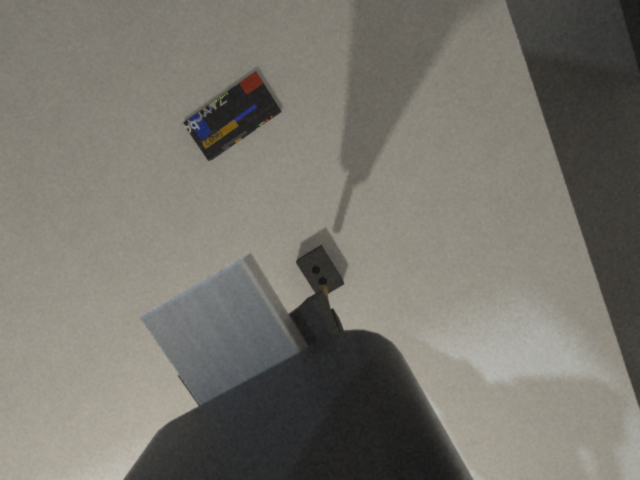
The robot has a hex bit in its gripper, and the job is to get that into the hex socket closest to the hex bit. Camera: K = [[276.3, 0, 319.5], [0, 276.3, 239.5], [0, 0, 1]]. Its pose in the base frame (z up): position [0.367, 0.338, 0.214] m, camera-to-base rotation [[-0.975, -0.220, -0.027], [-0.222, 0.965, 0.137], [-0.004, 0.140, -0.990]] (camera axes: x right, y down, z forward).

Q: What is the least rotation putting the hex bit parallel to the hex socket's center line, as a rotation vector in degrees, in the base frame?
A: [0, 0, 0]
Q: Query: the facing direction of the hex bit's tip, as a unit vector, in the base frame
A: [0.00, 0.00, -1.00]
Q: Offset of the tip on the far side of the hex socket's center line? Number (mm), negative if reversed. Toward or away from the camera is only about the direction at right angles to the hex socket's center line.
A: -0.6
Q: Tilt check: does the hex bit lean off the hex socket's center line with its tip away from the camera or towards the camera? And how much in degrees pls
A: Hard to tell from this view: probably between 16.0° towards and 15.0° away. I'd look again from closer, or from another side.
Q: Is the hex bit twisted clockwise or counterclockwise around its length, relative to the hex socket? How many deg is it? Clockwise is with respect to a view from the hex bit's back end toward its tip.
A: Unclear from this view: somewhere between 24.0° clockwise and 5.0° counterclockwise. I'd look again from closer, or from another side.
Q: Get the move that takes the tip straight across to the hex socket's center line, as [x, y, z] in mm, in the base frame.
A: [0.1, 0.7, 0.0]
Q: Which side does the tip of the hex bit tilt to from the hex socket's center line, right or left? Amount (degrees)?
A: Unclear from this view: somewhere between 16.0° left and 14.0° right. I'd look again from closer, or from another side.
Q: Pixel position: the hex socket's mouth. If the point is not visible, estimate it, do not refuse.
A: (322, 281)
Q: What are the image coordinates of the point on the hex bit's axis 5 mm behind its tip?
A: (323, 291)
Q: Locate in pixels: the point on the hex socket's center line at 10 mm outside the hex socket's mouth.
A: (322, 285)
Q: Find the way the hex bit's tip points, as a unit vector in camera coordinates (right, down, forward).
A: [0.00, -0.14, 0.99]
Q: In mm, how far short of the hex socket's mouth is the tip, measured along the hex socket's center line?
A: 18.5 mm
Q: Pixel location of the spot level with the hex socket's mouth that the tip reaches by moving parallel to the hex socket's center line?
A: (323, 280)
